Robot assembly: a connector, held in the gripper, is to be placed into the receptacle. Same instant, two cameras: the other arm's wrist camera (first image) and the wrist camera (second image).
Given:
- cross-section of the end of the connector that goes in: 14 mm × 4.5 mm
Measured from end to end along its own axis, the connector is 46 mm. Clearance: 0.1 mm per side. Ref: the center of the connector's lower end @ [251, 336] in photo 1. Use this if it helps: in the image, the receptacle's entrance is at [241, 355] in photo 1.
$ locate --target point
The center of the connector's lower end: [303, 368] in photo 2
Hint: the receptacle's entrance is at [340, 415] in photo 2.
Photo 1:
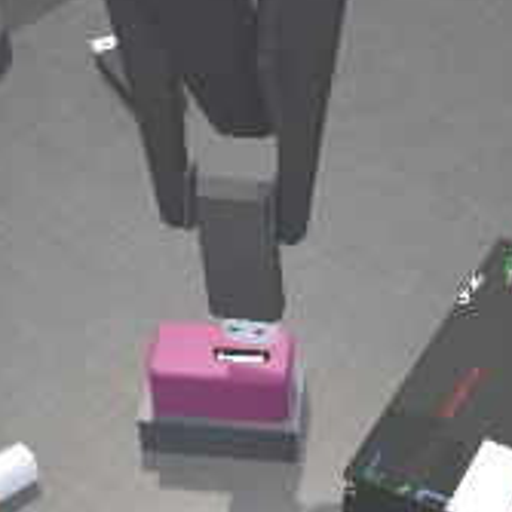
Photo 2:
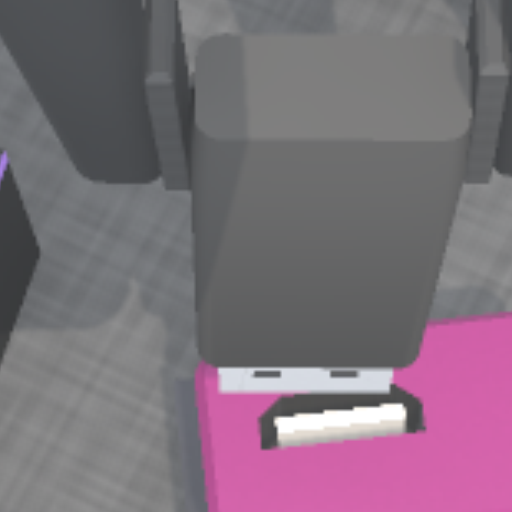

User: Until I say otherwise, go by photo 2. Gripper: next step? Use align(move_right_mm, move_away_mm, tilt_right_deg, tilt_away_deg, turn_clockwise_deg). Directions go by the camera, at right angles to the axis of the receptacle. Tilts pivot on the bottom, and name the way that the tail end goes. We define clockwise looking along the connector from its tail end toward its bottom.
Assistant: align(3.0, -1.2, -3, 0, -6)
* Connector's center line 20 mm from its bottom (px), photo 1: [243, 276]
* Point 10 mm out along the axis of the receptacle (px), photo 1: [239, 327]
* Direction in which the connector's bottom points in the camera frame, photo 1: [0.03, 0.72, 0.69]
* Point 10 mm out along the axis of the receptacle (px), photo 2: [340, 373]
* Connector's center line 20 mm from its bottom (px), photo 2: [313, 267]
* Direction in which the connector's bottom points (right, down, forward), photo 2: [0.02, 0.34, 0.94]
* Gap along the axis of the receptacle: 8.5 mm
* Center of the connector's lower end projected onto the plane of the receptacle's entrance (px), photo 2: [305, 403]
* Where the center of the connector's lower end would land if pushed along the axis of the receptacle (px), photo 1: [252, 361]
